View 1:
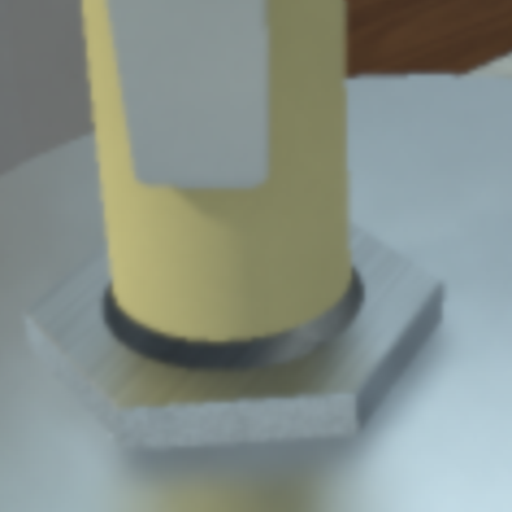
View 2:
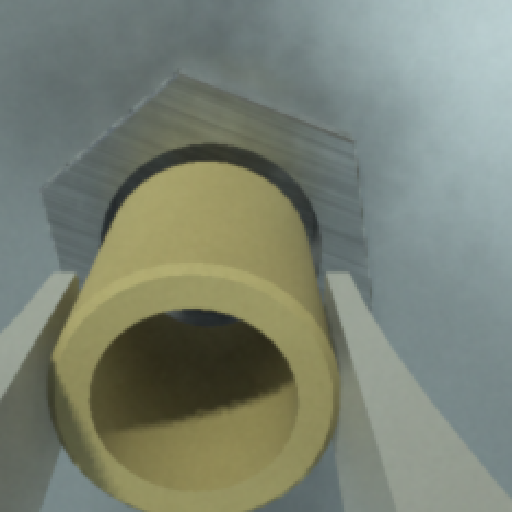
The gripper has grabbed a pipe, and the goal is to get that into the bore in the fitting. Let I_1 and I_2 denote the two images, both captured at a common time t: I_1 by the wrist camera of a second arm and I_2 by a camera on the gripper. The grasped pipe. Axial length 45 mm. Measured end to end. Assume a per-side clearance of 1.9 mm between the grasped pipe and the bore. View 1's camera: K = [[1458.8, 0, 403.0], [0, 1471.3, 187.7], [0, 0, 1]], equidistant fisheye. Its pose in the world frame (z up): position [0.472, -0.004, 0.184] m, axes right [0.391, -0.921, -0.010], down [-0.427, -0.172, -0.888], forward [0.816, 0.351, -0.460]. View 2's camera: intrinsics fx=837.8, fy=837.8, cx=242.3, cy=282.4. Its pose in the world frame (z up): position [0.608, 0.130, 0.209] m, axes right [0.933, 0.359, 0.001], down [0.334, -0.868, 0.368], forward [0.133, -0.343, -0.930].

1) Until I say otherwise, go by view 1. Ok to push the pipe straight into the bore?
Yes. It's lined up and straight, so push it straight in.
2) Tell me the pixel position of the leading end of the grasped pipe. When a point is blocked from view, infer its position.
(231, 274)
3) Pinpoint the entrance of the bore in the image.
(232, 295)
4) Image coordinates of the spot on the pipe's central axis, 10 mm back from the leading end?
(227, 209)
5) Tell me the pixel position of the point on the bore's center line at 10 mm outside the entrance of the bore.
(227, 231)
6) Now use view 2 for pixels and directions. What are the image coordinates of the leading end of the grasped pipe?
(208, 261)
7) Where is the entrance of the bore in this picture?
(211, 253)
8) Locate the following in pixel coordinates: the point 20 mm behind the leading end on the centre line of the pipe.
(203, 311)
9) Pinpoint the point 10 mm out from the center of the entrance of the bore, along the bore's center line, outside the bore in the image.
(208, 275)
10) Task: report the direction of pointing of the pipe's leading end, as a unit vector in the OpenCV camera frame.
[0.00, -0.37, 0.93]
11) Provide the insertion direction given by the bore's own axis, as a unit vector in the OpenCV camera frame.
[0.00, -0.37, 0.93]
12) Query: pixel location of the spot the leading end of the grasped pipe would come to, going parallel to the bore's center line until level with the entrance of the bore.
(208, 254)
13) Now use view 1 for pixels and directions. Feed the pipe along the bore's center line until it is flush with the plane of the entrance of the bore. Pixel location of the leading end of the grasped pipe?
(233, 296)
